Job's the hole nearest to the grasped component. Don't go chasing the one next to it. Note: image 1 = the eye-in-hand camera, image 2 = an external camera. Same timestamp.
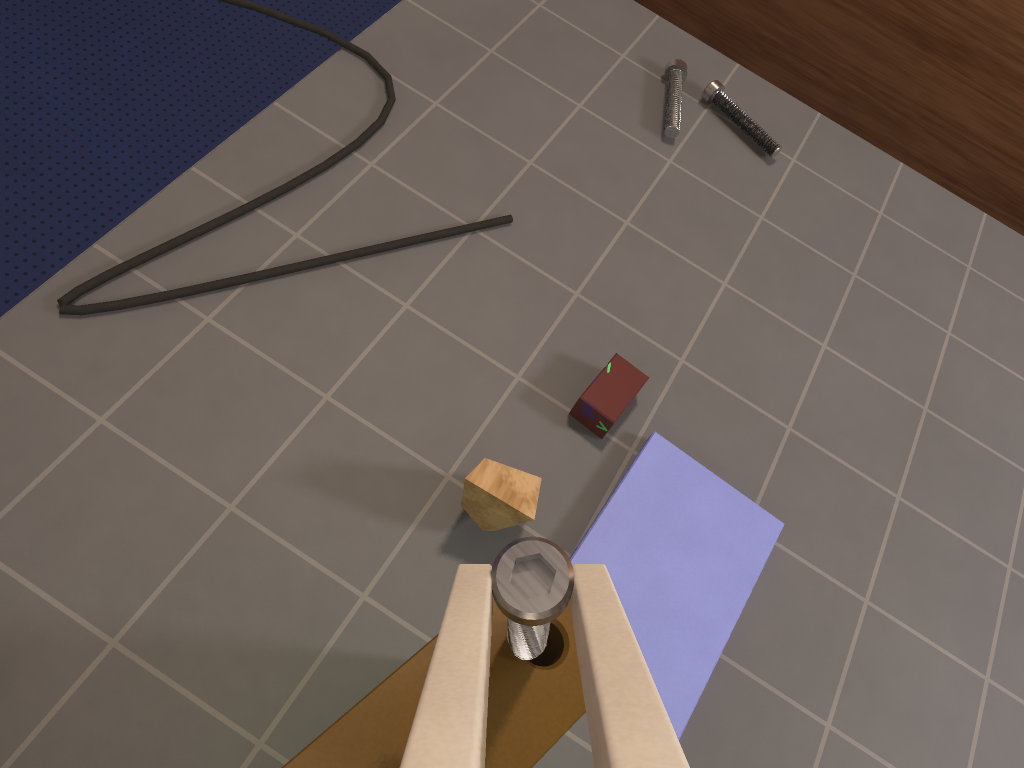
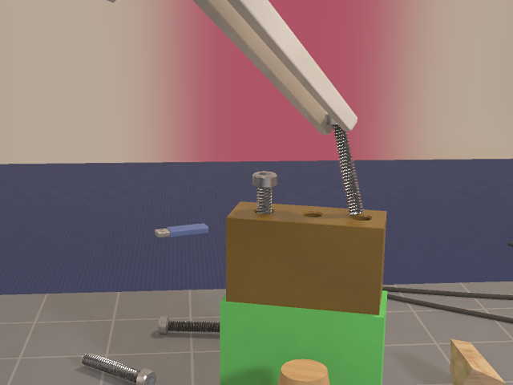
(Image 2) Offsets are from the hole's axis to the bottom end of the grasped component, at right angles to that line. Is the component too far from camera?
Yes

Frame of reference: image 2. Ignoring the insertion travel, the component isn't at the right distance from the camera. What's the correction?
Bring it closer to the camera.

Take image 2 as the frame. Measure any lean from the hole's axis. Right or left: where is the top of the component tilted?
left

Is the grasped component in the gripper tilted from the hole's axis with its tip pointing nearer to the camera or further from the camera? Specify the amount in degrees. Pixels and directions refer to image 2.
Nearer, 8°

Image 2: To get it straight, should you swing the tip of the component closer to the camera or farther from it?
farther

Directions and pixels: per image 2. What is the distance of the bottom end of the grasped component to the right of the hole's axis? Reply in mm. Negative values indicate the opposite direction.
-2.7

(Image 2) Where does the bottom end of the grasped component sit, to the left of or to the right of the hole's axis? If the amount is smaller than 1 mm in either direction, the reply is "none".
Left
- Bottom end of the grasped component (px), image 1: (527, 640)
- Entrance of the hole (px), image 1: (543, 641)
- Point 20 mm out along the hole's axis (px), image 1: (574, 614)
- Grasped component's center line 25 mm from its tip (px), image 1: (529, 614)
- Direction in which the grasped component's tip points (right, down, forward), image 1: [0.00, 0.44, 0.90]
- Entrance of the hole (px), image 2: (361, 217)
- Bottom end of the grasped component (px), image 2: (356, 213)
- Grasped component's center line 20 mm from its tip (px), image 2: (348, 175)
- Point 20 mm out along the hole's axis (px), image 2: (363, 178)
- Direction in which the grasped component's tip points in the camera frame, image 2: [0.20, 0.98, 0.09]
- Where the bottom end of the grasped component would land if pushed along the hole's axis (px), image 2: (356, 215)
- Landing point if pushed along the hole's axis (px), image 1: (525, 641)

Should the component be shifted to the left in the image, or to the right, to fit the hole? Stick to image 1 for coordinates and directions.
It should be shifted to the right.

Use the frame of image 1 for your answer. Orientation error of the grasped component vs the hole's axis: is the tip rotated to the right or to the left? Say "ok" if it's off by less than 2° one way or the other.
Right

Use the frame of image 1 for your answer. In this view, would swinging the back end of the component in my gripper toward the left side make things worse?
Yes
